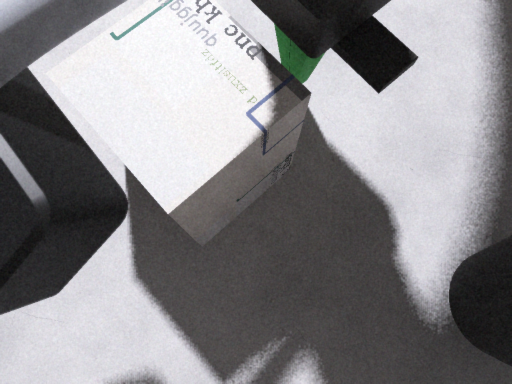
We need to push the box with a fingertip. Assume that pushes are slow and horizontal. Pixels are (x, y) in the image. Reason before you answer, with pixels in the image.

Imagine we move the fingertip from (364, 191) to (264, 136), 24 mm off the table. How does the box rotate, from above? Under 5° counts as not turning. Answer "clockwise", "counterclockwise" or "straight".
Center of mass: (195, 132)
Looking along the push, its line passes 23 mm right of the center of mass.
Pushing on the right turns it counterclockwise.
Answer: counterclockwise
